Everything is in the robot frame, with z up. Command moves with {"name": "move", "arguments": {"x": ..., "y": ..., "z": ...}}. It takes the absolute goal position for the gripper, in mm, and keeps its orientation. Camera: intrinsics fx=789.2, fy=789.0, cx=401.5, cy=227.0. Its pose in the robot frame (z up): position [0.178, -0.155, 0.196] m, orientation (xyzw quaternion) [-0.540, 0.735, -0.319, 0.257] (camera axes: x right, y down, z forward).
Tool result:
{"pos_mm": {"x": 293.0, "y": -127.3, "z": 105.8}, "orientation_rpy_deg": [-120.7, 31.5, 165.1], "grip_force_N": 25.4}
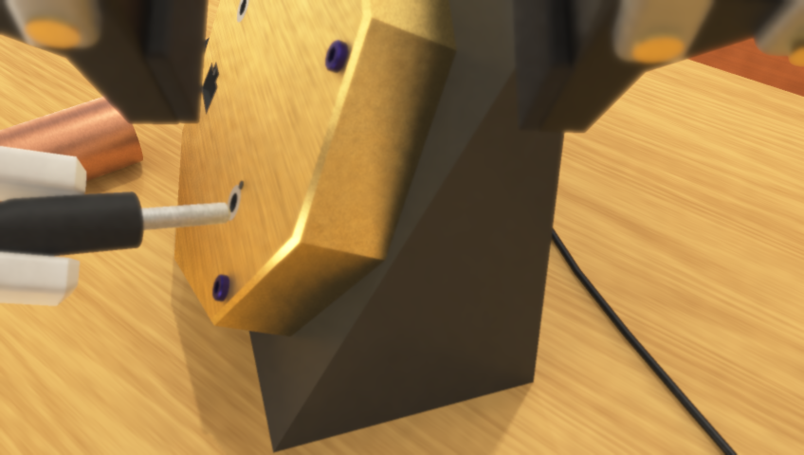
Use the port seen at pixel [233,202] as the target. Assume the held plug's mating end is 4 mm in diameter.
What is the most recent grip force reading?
25.4 N
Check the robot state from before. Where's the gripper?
{"x": 293.0, "y": -127.3, "z": 105.8}
